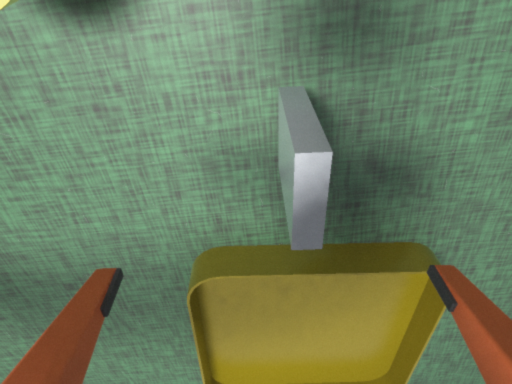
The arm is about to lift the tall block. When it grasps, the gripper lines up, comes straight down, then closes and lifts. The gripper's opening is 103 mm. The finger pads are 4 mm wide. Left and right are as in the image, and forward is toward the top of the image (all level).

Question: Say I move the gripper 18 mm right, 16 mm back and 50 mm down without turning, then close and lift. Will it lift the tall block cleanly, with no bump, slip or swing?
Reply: No

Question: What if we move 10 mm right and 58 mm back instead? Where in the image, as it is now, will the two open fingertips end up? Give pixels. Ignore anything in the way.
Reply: (176, 361) and (410, 357)

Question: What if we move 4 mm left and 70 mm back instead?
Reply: (148, 376) and (373, 372)

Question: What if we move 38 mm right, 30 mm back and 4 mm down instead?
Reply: (240, 313) and (495, 309)

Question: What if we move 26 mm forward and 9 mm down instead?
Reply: (112, 192) and (438, 191)
